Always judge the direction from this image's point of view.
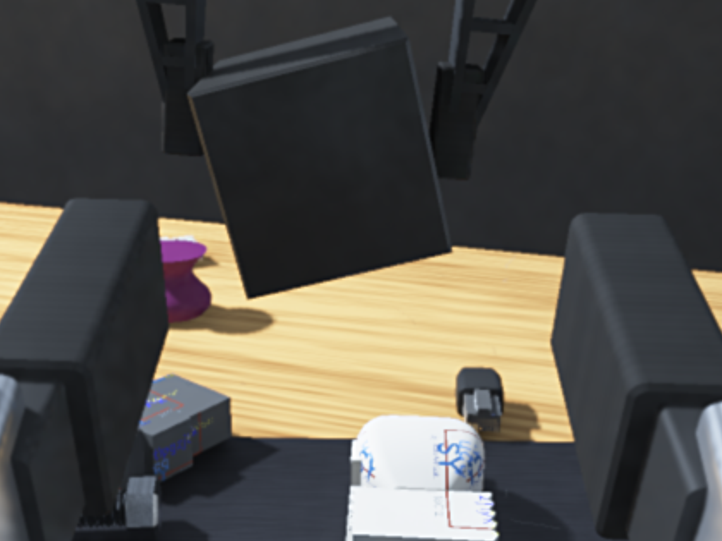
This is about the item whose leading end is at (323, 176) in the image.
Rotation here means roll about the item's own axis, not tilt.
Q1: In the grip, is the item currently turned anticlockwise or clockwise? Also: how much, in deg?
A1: Anticlockwise, 19°
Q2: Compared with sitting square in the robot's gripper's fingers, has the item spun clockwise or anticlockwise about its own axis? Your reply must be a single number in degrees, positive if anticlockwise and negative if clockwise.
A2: +19
